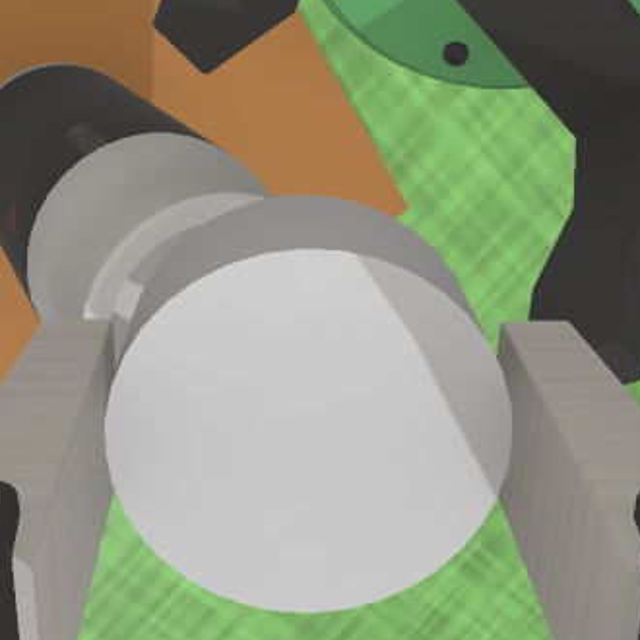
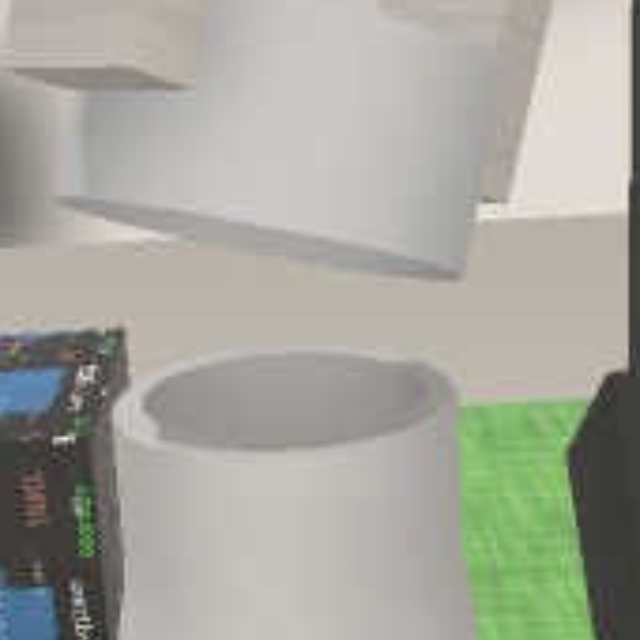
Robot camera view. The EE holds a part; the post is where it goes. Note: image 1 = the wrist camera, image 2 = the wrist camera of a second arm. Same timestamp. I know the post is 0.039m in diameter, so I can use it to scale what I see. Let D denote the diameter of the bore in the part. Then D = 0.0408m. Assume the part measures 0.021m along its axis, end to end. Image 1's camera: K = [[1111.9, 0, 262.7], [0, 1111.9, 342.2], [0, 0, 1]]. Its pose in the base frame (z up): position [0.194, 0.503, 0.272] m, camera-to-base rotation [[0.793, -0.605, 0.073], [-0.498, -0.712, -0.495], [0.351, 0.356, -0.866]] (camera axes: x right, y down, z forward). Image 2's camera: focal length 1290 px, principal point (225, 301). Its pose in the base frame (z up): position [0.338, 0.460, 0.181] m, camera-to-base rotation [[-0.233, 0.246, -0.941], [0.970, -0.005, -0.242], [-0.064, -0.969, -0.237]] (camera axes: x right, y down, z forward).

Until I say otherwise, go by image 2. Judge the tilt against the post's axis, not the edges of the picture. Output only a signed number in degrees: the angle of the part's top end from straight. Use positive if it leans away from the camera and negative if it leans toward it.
15
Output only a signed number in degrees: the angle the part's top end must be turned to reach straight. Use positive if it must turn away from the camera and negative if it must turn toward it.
-15
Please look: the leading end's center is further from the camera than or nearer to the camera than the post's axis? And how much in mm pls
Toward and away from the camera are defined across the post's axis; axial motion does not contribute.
nearer, 4 mm
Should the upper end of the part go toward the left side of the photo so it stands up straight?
Yes
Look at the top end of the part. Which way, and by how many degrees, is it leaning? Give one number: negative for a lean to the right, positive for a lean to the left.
-14°
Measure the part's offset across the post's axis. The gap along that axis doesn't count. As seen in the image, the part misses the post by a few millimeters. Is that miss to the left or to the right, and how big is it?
To the left, 2 mm
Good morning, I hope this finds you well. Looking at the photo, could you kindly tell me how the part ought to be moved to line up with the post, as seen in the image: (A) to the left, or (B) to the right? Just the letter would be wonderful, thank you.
B
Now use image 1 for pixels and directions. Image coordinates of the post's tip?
(221, 331)
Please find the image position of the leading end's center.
(301, 364)
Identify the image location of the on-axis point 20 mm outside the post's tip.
(273, 388)
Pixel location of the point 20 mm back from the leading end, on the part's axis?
(308, 438)
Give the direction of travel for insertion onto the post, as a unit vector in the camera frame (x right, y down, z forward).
[-0.35, -0.36, 0.87]
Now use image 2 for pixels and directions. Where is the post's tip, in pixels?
(283, 392)
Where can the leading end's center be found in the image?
(257, 242)
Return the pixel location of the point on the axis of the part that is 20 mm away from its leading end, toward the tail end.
(293, 57)
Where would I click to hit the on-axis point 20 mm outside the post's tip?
(273, 217)
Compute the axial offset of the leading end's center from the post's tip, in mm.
18 mm
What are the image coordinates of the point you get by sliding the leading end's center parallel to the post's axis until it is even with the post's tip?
(267, 405)
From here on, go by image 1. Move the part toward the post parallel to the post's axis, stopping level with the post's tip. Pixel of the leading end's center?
(251, 315)
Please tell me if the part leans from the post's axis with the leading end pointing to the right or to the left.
right
